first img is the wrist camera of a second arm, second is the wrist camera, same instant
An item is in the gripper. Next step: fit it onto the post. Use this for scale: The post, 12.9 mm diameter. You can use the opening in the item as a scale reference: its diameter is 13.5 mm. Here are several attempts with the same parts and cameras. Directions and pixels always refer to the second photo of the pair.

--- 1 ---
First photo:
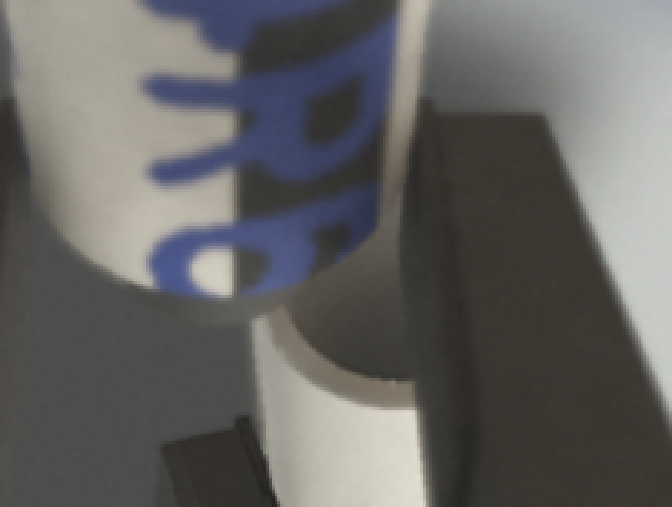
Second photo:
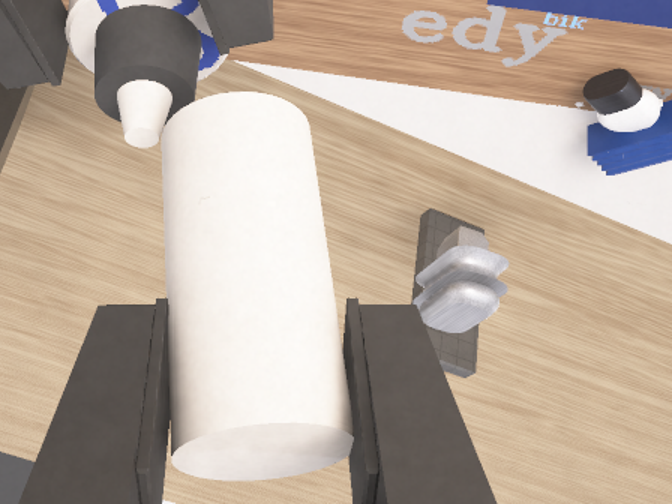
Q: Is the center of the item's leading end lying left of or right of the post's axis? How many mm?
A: 10.5 mm right
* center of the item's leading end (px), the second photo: x=235, y=136
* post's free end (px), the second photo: x=141, y=137
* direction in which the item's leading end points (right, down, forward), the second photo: [-0.08, -0.81, 0.57]
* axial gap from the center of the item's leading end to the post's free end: 0.7 mm

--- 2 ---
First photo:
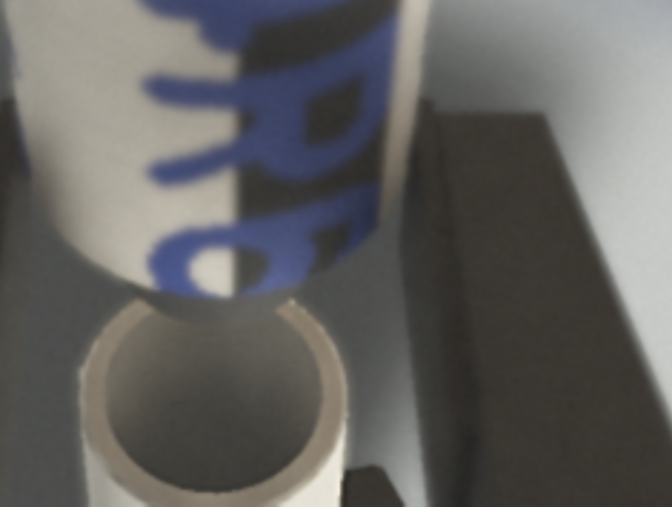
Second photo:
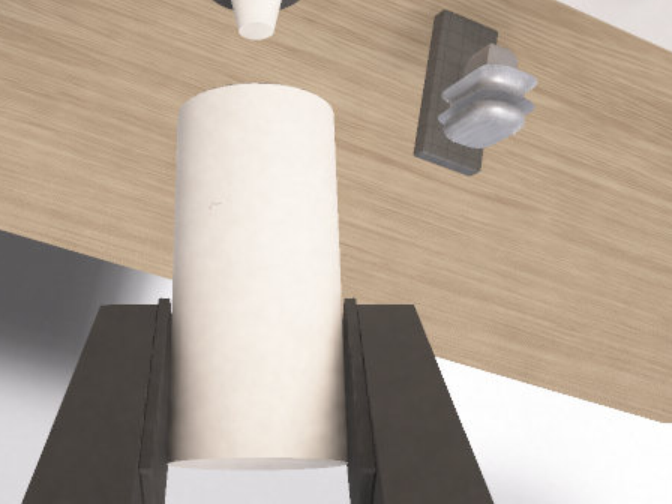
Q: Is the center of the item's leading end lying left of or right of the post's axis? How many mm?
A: 0.1 mm left
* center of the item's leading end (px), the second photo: x=255, y=116
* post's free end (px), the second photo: x=256, y=31
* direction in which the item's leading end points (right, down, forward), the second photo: [0.00, -0.92, 0.39]
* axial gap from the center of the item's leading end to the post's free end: 10.4 mm

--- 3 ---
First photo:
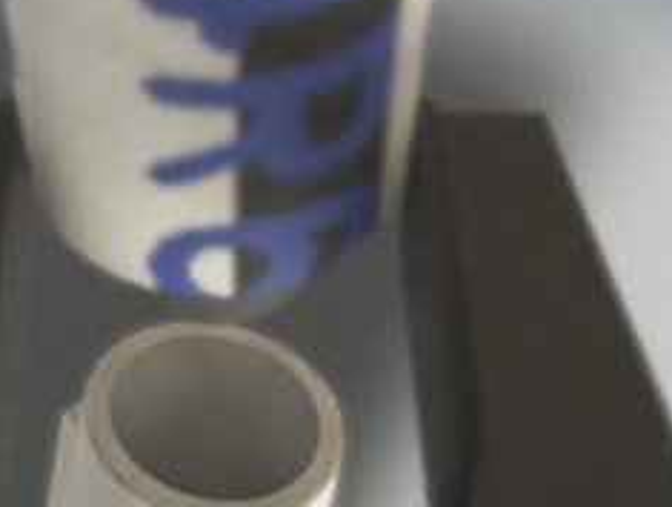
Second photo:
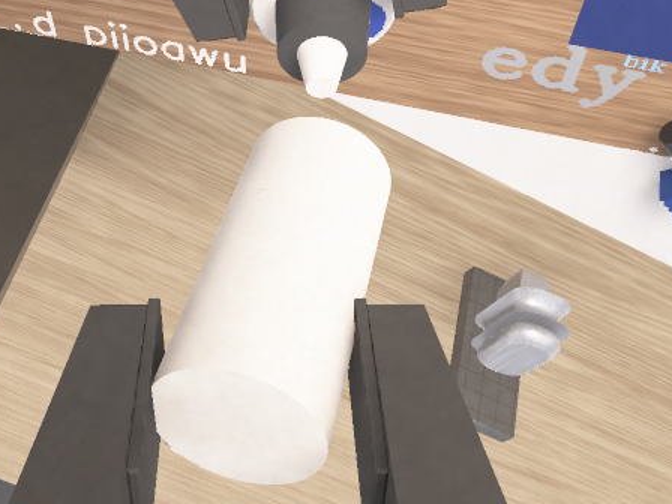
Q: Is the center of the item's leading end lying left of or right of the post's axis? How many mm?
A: 0.1 mm right
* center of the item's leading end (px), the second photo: x=320, y=172
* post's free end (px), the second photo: x=321, y=87
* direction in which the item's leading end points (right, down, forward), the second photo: [0.27, -0.62, 0.74]
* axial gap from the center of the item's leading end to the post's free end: 13.3 mm

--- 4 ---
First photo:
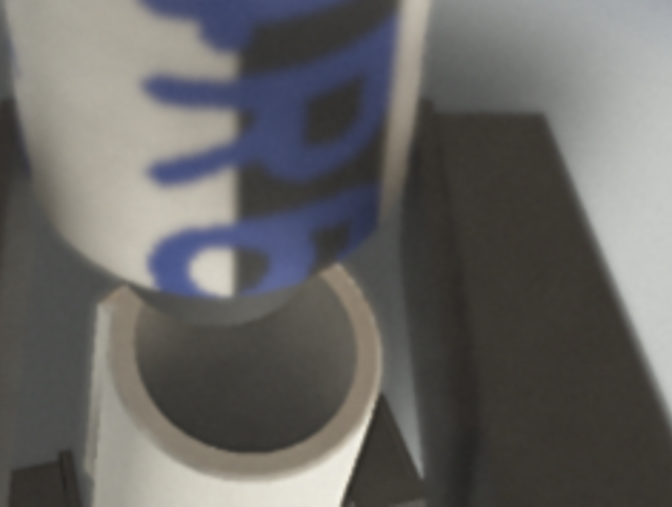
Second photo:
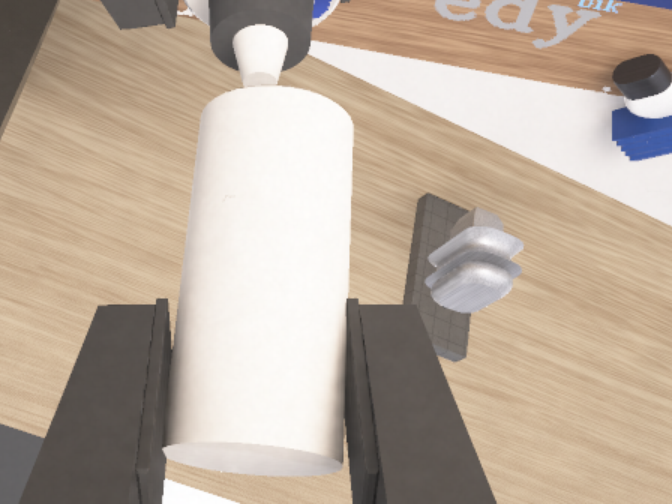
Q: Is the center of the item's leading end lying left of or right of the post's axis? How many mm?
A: 1.9 mm right
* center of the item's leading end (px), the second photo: x=276, y=124
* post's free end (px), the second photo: x=259, y=82
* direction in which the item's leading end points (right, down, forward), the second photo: [0.08, -0.88, 0.47]
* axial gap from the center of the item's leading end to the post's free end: 5.8 mm

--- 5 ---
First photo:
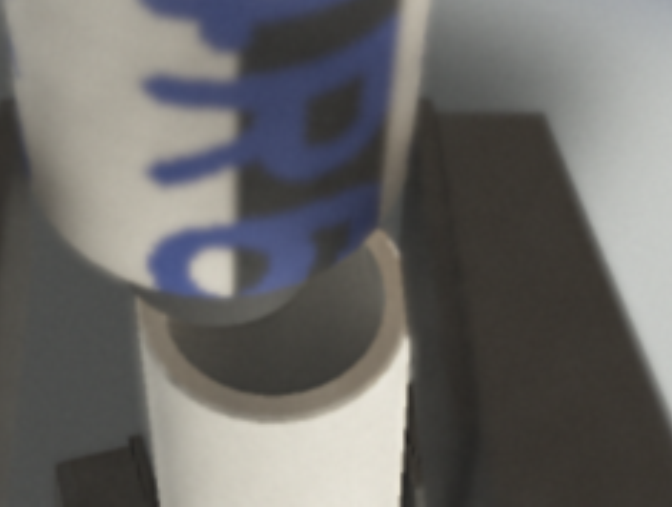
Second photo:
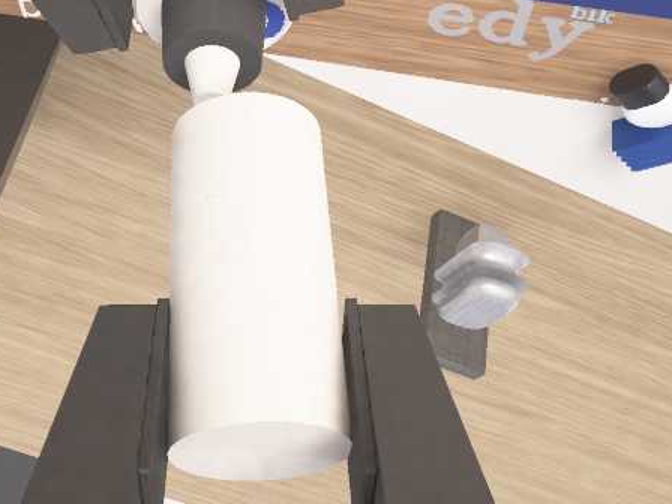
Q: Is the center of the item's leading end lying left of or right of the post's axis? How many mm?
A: 4.0 mm right
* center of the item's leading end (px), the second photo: x=246, y=137
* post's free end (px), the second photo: x=210, y=102
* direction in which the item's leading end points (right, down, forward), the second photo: [-0.04, -0.81, 0.59]
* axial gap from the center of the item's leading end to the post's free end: 3.8 mm

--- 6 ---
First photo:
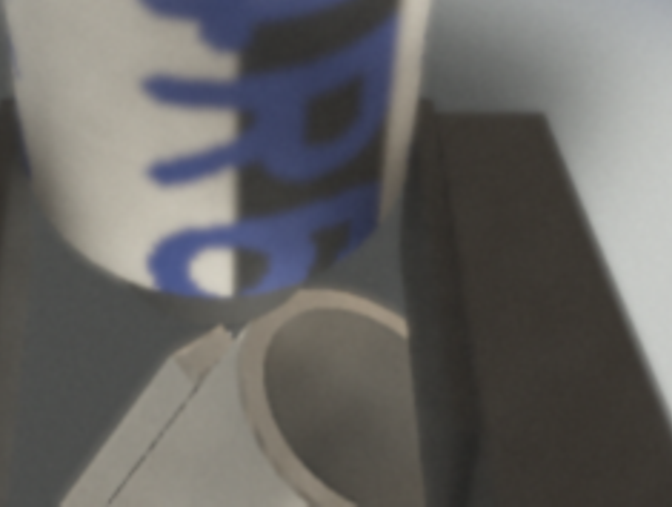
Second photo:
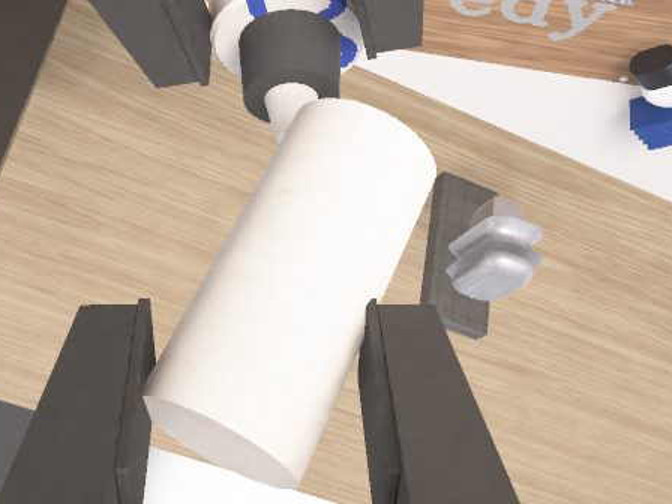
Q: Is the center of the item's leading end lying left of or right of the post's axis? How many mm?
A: 8.0 mm right
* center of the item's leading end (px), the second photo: x=364, y=147
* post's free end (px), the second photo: x=292, y=139
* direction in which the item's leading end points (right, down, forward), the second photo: [0.44, -0.76, 0.47]
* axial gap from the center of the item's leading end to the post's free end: 5.2 mm
